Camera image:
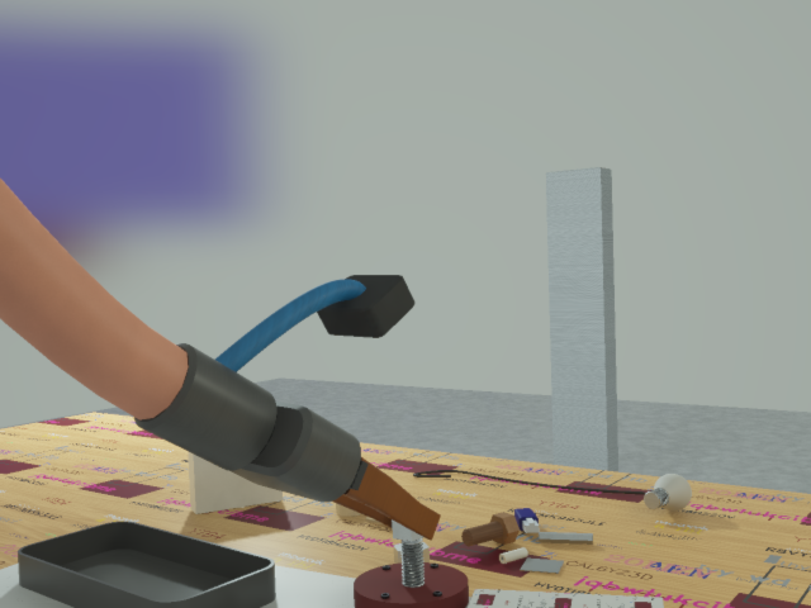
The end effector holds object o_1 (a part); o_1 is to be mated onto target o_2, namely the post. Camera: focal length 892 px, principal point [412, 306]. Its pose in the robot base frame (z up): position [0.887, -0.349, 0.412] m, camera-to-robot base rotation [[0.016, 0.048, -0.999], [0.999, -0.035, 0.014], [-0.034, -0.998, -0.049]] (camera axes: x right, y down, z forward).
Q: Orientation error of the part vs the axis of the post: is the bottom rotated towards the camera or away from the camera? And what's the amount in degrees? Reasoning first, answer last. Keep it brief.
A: If it were straight, the part would be seen about 73° from end-on
It's seen about 70° from end-on
Its top leans 73 - 70 = 3° towards the camera, so its bottom points away from the camera
So: 3° away
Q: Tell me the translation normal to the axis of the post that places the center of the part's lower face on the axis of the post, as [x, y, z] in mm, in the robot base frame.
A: [-3.0, 0.2, 0.0]
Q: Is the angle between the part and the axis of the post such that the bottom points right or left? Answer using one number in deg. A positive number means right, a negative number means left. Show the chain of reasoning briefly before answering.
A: Bottom at [411, 533]
10 mm back along its center line: [410, 519]
If it were straight, that would be at [410, 519]
The difference has a component of 0.6 px left
At about 1.43 px/mm, that's 0.6 / 1.43 = 0.4 mm
Its top leans asin(0.4 / 10) = 2° that way, so its bottom points right
So: 2
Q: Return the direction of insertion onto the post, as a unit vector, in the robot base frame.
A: [0.00, 0.00, -1.00]
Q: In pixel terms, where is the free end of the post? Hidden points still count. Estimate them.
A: [411, 539]
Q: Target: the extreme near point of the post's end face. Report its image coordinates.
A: [412, 542]
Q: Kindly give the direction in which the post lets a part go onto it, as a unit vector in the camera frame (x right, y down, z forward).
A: [0.03, 1.00, 0.05]
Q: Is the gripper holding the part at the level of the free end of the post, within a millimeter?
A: no
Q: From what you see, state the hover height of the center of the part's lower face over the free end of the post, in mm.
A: 5.0
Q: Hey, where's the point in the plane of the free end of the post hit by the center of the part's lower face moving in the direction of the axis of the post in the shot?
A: [411, 540]
